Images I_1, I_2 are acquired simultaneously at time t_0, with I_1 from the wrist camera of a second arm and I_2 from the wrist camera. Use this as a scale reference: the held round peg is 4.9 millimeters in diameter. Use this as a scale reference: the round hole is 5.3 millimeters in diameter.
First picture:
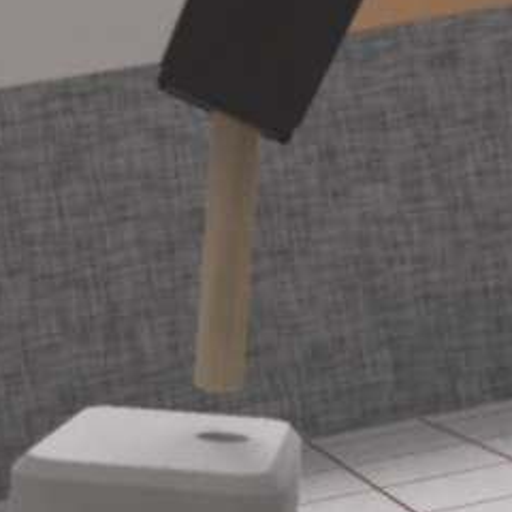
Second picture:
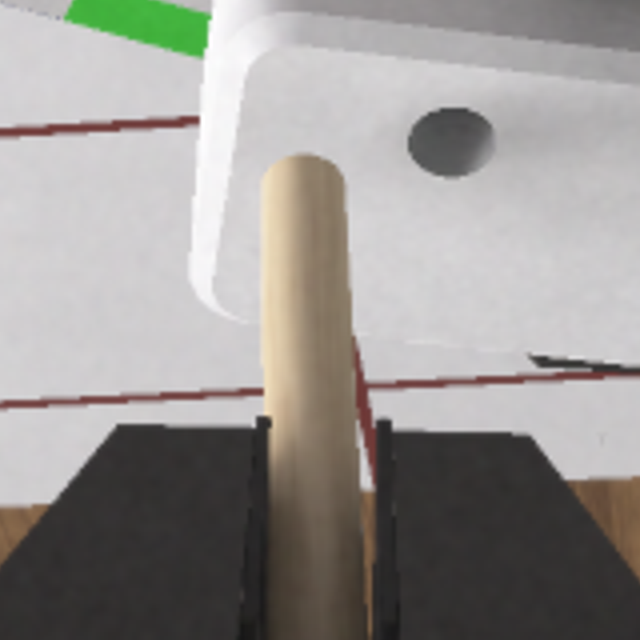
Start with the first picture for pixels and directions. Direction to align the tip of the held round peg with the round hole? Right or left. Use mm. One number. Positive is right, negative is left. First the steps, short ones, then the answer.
Tip at (218, 387), round hole at (222, 437)
Gap along the axis ≈ 3.5 mm
Pushed straight in, it lands at (216, 421)
Its miss has a component of 6.9 px left
Scale that way ≈ 10.09 px/mm
Offset = 6.9 / 10.09 = 0.7 mm
Answer: +0.7
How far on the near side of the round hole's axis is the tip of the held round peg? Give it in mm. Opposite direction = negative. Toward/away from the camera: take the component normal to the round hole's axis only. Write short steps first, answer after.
The first picture: tip at (218, 387), round hole at (222, 437)
The second picture: tip at (303, 184), round hole at (452, 142)
Let g be the gap along the axis, d the offset away from the first picture's camera, and s the offset to the right in the first picture
s ≈ -0.7 mm
In the first picture it looks 5.0 mm out along the axis: 0.98 g + 0.18 d = 5.0
In the second picture it looks -8.8 mm across the axis (right is positive): -1.0 d + 0.1 s = -8.8
Solving: g = 3.5 mm, d = 8.7 mm
Answer: -8.7
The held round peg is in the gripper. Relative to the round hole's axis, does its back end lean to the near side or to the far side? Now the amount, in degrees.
2 degrees to the near side
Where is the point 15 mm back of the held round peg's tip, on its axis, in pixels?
(228, 241)
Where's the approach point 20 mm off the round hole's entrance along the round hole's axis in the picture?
(234, 230)
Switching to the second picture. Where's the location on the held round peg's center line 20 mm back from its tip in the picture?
(310, 422)
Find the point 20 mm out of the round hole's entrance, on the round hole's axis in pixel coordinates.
(464, 375)
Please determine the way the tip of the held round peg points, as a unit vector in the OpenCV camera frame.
[-0.03, -0.52, 0.85]
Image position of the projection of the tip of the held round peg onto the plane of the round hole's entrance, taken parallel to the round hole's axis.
(304, 147)
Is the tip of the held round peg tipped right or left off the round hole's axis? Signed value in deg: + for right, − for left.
-2
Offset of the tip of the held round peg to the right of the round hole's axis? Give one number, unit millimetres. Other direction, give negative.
-8.8
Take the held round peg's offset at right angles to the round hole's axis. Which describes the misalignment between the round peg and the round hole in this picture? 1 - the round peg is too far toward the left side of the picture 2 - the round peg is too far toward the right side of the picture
1
